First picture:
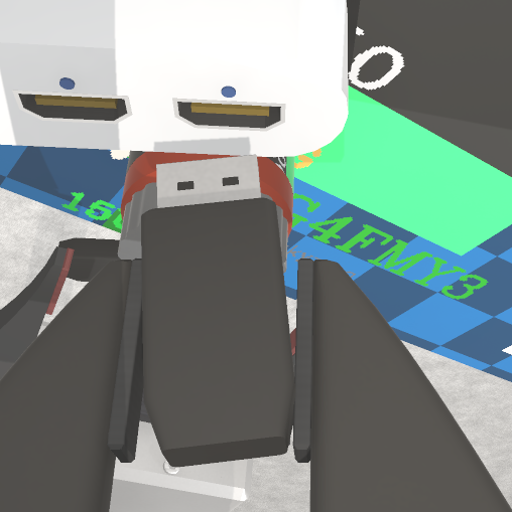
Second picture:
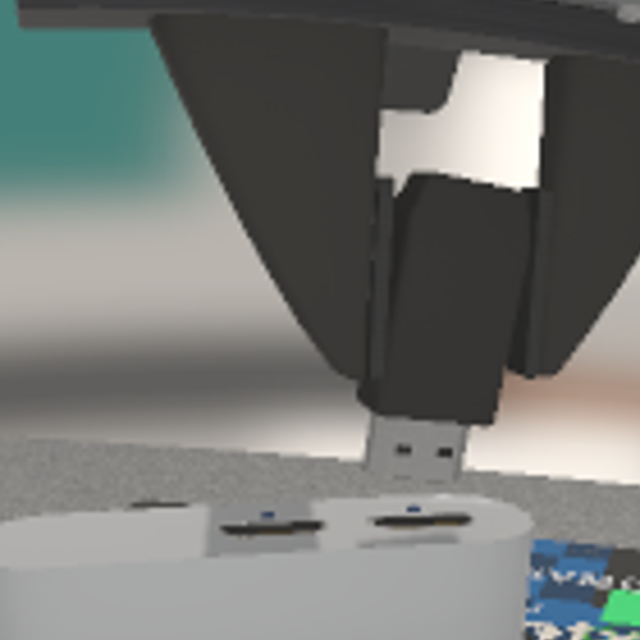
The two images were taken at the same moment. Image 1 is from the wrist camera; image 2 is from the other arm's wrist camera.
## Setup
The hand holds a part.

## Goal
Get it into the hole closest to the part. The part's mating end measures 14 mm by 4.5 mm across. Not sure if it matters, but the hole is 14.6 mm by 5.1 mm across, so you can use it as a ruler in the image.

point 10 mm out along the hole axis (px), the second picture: [427, 454]
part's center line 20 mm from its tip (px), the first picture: [216, 292]
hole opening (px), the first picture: [230, 115]
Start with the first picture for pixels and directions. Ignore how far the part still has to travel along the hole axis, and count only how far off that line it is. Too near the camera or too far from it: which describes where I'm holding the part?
Too far from it.
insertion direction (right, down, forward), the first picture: [0.00, -0.88, 0.48]
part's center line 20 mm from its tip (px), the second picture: [438, 336]
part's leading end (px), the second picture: [413, 476]
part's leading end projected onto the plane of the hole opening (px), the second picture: [410, 527]
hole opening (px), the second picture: [423, 521]
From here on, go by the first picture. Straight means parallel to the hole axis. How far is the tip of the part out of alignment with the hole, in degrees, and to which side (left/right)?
7 degrees, left
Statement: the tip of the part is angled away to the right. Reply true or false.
false
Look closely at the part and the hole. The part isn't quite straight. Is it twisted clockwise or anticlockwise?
anticlockwise
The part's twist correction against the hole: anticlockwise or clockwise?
The twist correction is clockwise.
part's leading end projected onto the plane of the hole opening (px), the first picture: [212, 125]
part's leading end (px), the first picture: [208, 167]
